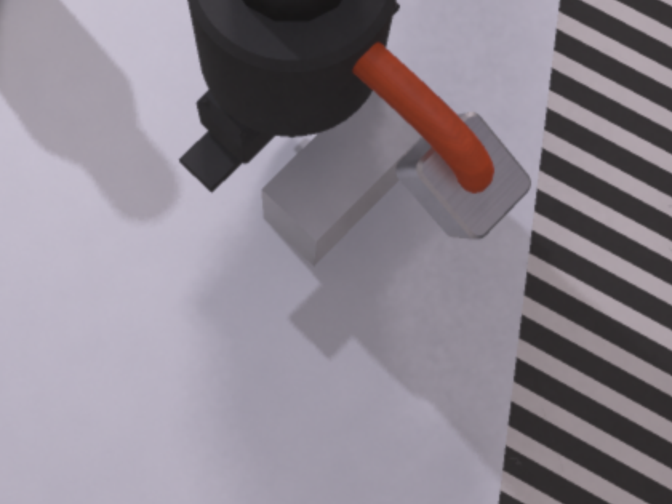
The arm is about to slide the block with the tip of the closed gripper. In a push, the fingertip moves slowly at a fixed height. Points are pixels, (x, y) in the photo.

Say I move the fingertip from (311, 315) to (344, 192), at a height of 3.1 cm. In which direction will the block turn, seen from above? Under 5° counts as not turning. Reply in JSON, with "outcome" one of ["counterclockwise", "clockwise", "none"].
{"outcome": "clockwise"}
